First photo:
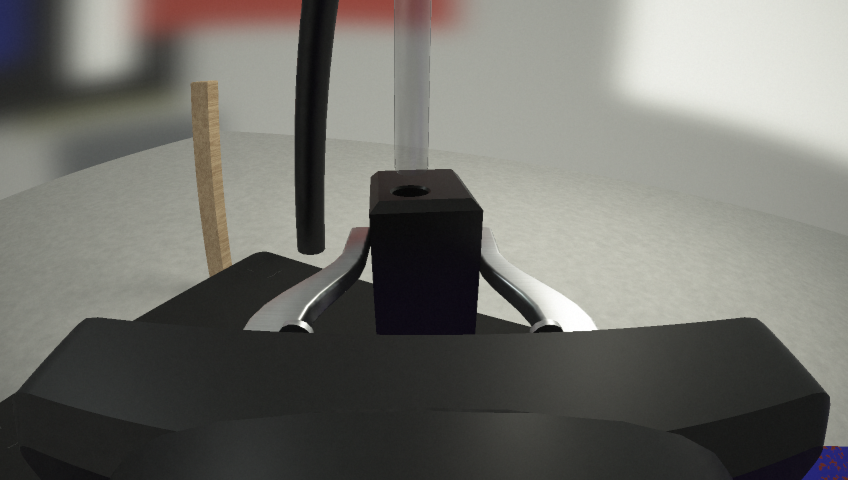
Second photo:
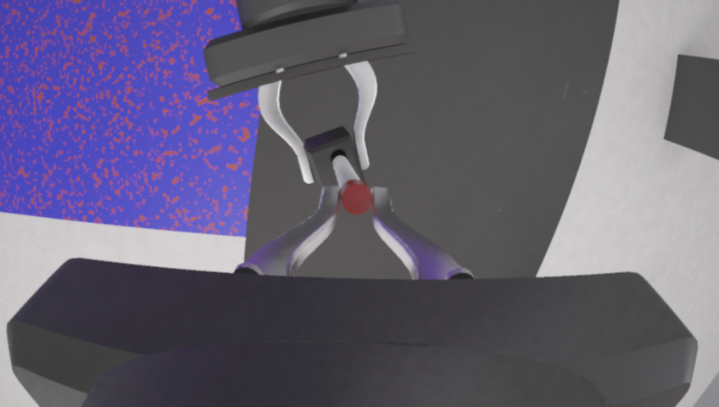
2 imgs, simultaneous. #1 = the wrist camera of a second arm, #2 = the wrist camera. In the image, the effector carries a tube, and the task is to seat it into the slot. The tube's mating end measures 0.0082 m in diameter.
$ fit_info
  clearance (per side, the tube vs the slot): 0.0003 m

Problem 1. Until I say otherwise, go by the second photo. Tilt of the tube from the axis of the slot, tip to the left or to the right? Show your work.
Tip at (340, 163)
50 mm back along its center line: (348, 180)
If it were straight, that would be at (353, 192)
The difference has a component of 4.9 px to the left
At about 2.47 px/mm, that's 4.9 / 2.47 = 2.0 mm
Its back end leans asin(2.0 / 50) = 2° that way, so its tip points to the right
Final answer: right
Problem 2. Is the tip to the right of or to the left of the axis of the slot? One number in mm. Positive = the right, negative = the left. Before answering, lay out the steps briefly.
Tip at (340, 163), slot at (339, 157)
Gap along the axis ≈ 4.6 mm
Pushed straight in, it lands at (339, 161)
Its miss has a component of 0.2 px to the right
Scale that way ≈ 1.82 px/mm
Offset = 0.2 / 1.82 = 0.1 mm
Final answer: 0.1
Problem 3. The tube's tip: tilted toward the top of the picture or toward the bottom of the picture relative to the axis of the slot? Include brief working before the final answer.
Tip at (340, 163)
50 mm back along its center line: (348, 180)
If it were straight, that would be at (353, 192)
The difference has a component of 12.9 px toward the top of the picture
At about 2.36 px/mm, that's 12.9 / 2.36 = 5.5 mm
Its back end leans asin(5.5 / 50) = 6° that way, so its tip points toward the bottom of the picture
Final answer: down
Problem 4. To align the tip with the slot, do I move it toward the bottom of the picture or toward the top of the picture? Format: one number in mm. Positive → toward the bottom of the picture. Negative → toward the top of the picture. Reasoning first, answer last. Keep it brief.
Tip at (340, 163), slot at (339, 157)
Gap along the axis ≈ 4.6 mm
Pushed straight in, it lands at (339, 161)
Its miss has a component of 3.4 px toward the bottom of the picture
Scale that way ≈ 1.77 px/mm
Offset = 3.4 / 1.77 = 1.9 mm
Final answer: -1.9
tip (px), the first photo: (411, 170)
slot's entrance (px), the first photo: (410, 190)
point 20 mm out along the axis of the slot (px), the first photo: (409, 108)
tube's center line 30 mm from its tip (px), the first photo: (412, 47)
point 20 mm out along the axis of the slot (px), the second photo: (343, 166)
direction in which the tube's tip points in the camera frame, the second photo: [-0.11, -0.26, 0.96]
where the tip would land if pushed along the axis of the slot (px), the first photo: (411, 188)
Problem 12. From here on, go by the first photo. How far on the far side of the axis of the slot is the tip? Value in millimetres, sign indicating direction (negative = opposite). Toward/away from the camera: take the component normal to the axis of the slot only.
1.9
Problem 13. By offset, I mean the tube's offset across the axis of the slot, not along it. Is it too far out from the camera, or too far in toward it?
Too far out from the camera, 1.9 mm.
